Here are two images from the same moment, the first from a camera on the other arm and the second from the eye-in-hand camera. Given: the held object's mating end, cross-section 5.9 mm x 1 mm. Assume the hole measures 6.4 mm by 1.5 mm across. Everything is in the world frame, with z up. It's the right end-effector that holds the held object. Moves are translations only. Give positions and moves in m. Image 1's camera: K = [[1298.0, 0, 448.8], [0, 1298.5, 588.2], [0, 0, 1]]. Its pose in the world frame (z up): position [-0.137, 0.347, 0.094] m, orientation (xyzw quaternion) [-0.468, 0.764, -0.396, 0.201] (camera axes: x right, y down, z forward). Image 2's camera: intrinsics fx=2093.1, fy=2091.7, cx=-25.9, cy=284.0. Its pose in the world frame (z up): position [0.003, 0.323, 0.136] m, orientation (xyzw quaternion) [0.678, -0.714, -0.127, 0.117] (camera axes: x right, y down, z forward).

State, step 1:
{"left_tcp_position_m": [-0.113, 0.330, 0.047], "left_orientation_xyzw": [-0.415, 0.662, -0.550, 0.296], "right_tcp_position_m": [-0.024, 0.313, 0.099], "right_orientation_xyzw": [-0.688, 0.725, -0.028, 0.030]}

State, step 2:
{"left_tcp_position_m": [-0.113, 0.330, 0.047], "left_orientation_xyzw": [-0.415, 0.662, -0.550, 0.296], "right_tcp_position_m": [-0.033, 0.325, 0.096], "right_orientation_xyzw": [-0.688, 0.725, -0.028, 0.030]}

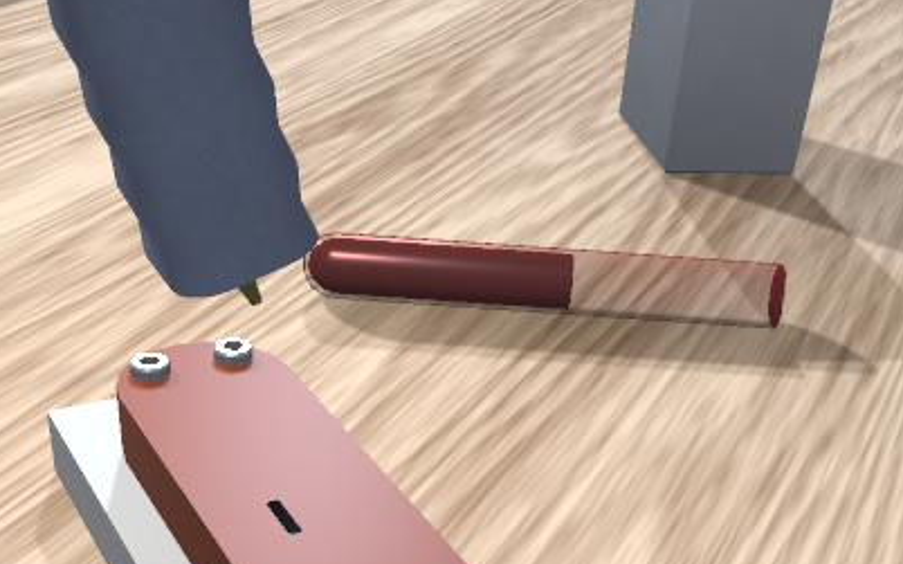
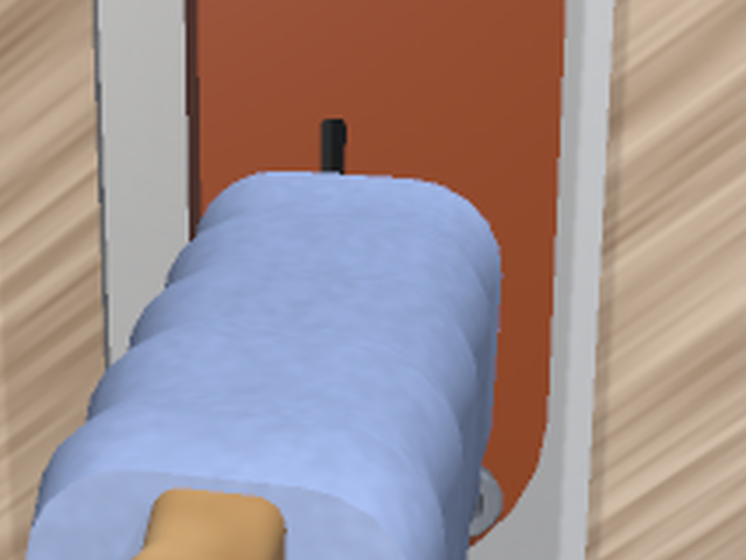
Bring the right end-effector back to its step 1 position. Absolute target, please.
[-0.024, 0.313, 0.099]
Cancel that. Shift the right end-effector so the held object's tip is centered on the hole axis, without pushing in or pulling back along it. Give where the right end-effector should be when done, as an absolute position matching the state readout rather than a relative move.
[-0.034, 0.322, 0.096]
